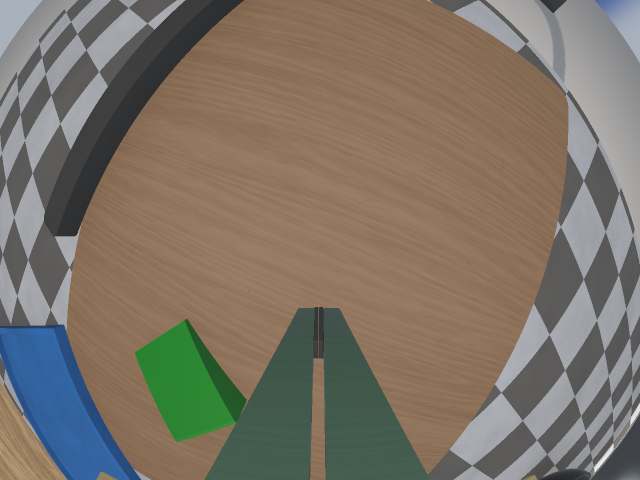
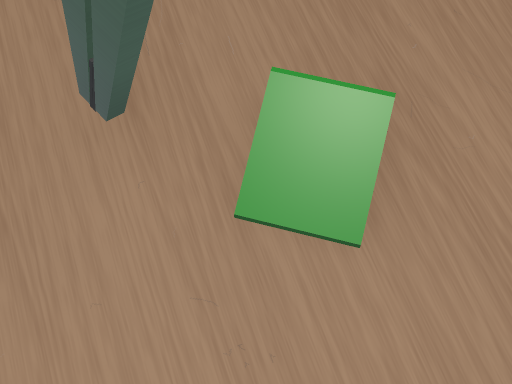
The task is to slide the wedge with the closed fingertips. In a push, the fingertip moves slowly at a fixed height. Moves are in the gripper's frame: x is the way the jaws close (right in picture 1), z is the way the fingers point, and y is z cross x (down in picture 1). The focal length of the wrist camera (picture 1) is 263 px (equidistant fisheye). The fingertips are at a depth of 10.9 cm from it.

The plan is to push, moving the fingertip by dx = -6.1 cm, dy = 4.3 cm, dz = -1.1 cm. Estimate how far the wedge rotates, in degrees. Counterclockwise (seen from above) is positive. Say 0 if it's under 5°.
0

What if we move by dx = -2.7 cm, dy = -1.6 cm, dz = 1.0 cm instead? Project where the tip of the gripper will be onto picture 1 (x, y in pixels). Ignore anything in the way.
(259, 269)
